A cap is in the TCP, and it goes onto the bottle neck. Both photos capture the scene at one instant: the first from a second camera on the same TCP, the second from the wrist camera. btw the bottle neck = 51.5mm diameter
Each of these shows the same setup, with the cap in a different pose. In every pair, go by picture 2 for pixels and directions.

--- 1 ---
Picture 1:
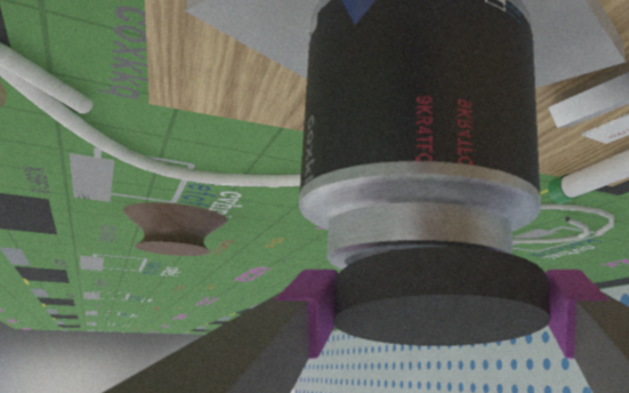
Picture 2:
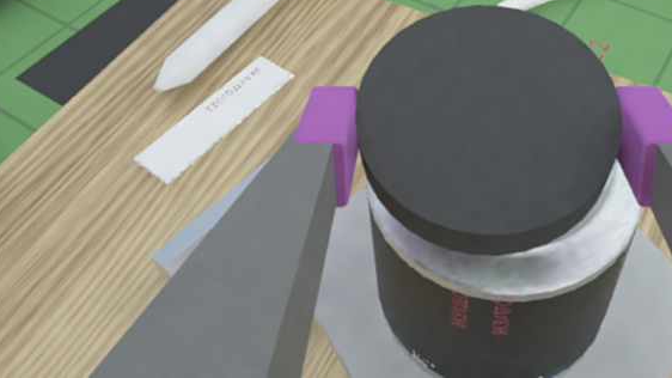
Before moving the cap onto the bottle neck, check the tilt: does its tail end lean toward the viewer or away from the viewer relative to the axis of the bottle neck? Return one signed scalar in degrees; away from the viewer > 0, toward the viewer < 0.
-9
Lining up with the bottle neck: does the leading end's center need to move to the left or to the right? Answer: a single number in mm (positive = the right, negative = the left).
5
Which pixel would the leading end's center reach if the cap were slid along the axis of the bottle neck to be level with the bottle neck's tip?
(484, 152)

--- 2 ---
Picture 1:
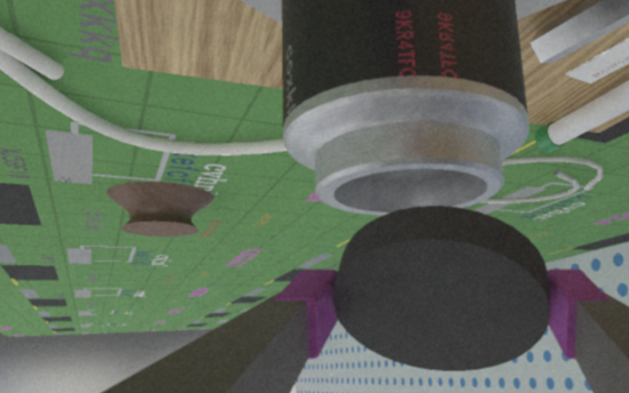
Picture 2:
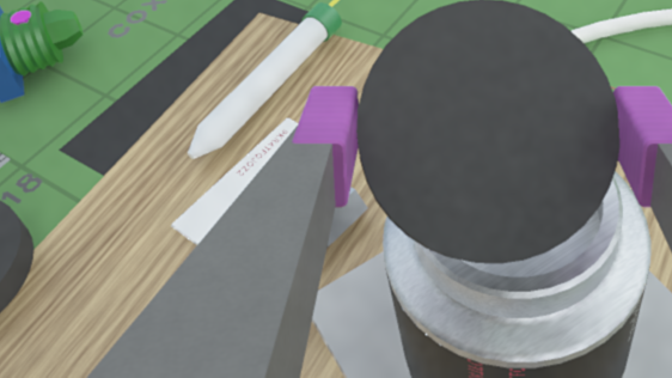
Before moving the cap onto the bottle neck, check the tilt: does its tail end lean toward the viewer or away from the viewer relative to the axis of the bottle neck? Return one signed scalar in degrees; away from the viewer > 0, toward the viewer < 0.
-32
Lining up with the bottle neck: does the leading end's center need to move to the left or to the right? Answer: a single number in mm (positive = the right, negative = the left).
7
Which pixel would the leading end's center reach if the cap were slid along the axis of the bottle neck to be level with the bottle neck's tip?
(485, 198)

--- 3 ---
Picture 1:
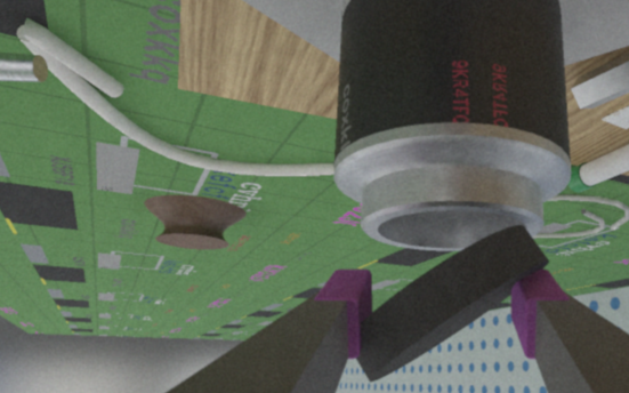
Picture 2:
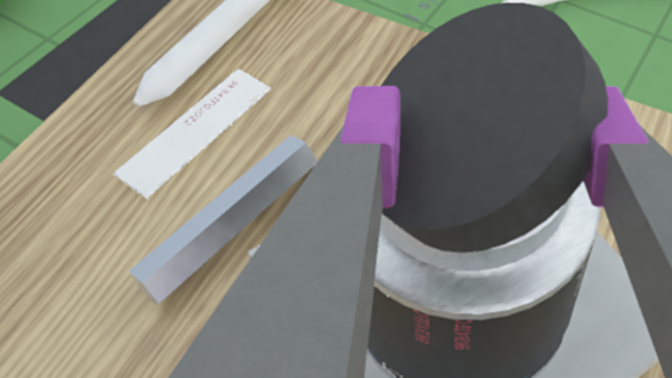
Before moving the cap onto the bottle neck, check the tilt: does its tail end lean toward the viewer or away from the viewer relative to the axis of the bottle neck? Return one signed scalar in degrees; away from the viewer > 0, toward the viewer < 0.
-5
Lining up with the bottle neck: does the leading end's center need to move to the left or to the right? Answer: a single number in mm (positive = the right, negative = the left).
-5
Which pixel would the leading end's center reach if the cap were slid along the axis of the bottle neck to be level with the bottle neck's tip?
(485, 177)

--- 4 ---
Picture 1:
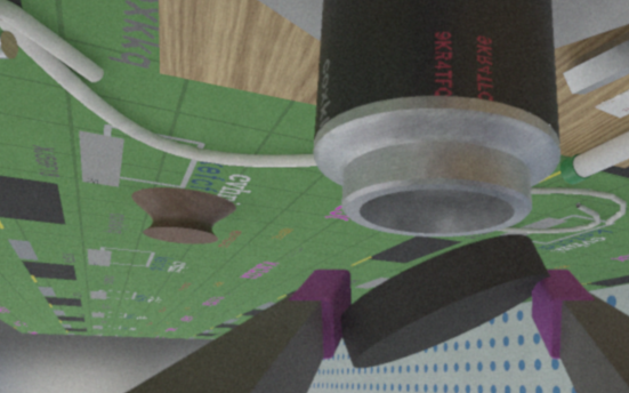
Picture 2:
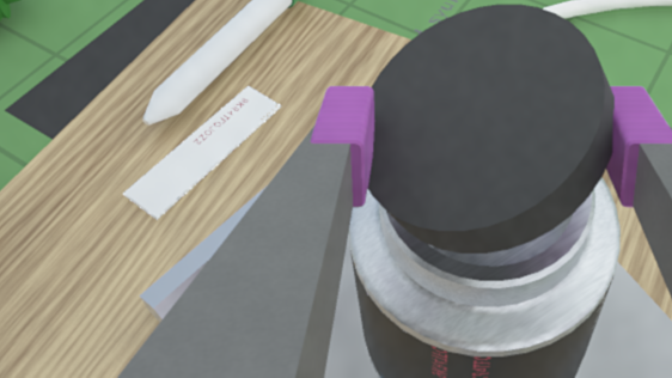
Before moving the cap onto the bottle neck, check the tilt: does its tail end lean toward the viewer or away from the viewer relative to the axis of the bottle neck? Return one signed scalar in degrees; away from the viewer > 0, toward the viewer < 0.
-7
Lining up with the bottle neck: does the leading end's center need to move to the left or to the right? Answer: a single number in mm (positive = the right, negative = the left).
0
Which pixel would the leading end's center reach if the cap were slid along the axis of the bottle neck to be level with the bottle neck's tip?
(486, 184)
